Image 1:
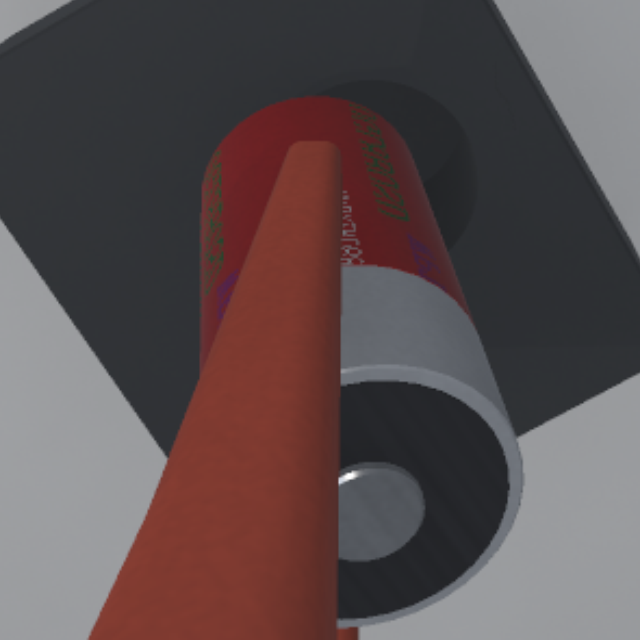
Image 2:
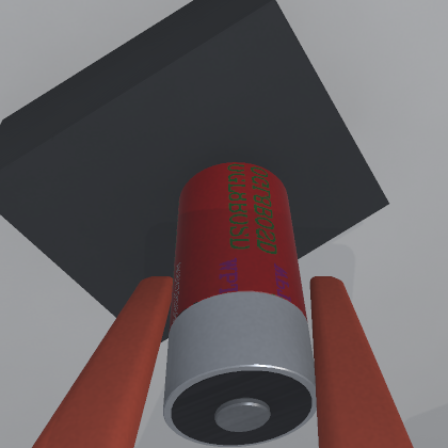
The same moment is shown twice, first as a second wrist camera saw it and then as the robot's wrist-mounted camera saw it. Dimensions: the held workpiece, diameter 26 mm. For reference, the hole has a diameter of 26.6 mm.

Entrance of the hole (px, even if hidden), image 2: (231, 218)
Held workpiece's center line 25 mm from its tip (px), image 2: (237, 288)
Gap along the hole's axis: 3.9 mm

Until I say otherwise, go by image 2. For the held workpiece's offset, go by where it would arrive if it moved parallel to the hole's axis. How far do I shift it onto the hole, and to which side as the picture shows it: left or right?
1.7 mm to the left
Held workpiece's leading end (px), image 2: (233, 203)
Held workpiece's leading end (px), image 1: (310, 193)

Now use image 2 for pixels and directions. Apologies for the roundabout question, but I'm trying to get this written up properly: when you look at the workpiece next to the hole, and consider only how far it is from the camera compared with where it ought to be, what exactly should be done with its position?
Move it farther from the camera

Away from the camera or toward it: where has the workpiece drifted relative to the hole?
Toward it
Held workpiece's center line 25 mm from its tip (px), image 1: (332, 317)
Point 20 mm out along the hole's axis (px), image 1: (369, 251)
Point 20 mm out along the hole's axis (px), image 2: (245, 272)
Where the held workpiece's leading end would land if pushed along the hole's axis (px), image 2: (231, 194)
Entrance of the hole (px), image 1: (371, 182)

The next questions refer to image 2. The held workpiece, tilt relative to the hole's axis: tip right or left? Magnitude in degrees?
Right, 9 degrees

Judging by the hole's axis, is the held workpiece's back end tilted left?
Yes

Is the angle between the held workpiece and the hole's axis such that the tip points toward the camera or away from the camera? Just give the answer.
Toward

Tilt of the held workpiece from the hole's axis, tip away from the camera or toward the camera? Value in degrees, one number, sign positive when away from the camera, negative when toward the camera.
-7
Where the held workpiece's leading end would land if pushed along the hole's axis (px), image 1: (312, 181)

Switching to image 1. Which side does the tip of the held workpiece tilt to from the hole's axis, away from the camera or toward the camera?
Toward

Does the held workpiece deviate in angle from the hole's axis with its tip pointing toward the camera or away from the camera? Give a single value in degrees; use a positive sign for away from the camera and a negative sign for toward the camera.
-7
